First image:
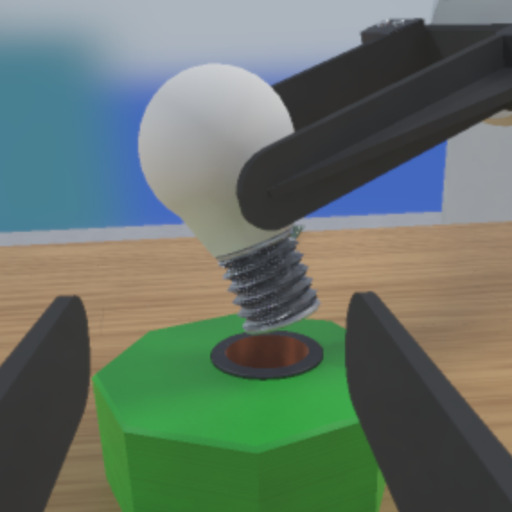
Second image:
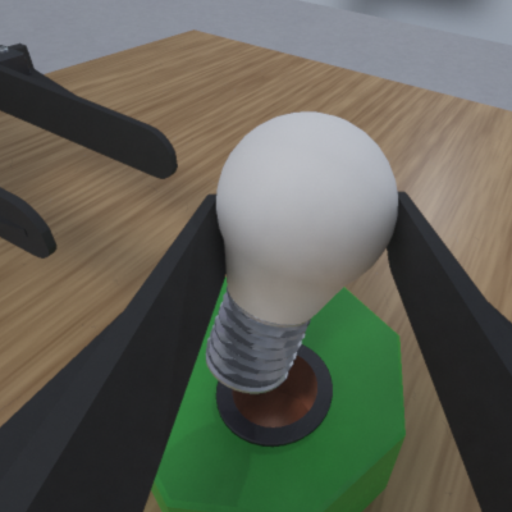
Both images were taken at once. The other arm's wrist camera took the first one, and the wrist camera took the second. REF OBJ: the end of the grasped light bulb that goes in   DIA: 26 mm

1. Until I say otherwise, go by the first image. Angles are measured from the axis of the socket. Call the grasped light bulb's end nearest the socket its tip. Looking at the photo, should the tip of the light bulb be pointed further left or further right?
It should be pointed further left.
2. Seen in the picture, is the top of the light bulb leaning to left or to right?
left
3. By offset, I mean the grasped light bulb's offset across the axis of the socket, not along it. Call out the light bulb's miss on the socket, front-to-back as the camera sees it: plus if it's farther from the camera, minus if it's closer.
-7 mm
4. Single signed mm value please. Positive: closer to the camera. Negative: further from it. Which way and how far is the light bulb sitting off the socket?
7
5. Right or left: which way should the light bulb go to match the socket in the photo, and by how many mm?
Left, 5 mm
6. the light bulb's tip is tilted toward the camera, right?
yes
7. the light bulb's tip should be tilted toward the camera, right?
no
